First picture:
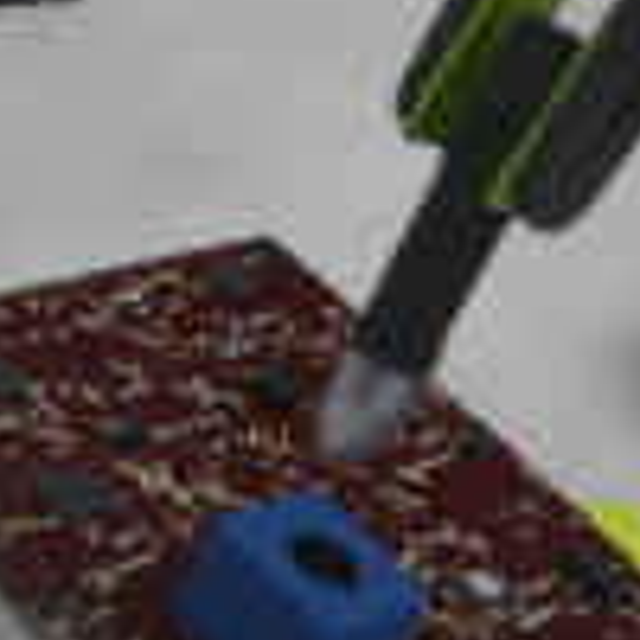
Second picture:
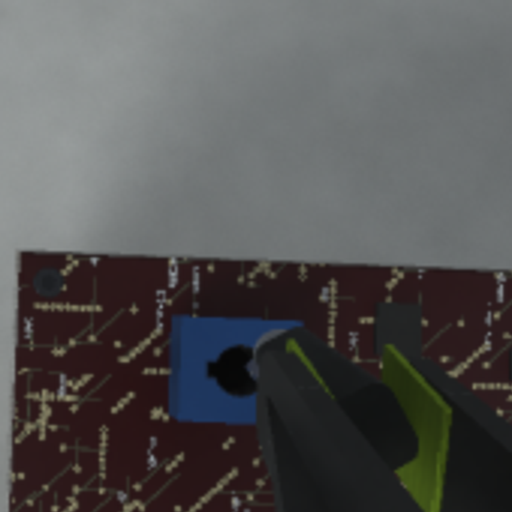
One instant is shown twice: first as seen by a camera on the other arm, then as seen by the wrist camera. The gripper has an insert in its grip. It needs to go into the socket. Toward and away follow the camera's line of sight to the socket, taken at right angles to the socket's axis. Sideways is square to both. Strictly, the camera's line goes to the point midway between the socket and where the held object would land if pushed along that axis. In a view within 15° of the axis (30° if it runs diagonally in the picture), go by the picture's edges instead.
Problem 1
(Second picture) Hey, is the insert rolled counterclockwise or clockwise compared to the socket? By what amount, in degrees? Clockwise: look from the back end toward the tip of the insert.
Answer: counterclockwise, 32°
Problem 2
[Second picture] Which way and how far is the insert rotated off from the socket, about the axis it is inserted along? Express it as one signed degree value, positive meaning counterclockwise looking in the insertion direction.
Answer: +32°
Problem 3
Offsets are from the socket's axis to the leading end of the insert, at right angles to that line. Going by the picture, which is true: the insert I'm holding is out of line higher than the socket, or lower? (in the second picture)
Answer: higher
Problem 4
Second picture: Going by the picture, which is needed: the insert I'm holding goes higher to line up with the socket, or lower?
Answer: lower
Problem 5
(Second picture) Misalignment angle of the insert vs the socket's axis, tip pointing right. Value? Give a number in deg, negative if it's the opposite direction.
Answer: -1
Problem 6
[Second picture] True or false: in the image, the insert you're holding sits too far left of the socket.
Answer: False
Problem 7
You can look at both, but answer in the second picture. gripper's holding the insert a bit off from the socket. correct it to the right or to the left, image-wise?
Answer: to the left
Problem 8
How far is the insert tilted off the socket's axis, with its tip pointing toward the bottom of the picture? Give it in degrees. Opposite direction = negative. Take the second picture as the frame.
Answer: -9
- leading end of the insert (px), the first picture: (334, 449)
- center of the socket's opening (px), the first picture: (322, 558)
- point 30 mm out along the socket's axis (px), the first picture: (422, 353)
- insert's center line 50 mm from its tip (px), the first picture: (548, 56)
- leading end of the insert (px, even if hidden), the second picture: (273, 349)
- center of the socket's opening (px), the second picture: (240, 371)
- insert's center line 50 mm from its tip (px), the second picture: (365, 428)
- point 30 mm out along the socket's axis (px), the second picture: (276, 381)
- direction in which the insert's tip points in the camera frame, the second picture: [0.03, -0.10, 0.99]
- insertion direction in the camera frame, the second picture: [0.04, 0.05, 1.00]
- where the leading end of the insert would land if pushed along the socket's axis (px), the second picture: (254, 346)
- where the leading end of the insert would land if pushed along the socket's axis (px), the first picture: (285, 554)
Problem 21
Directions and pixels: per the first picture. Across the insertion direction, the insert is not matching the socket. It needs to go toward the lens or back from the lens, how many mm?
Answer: Back from the lens, 3 mm.
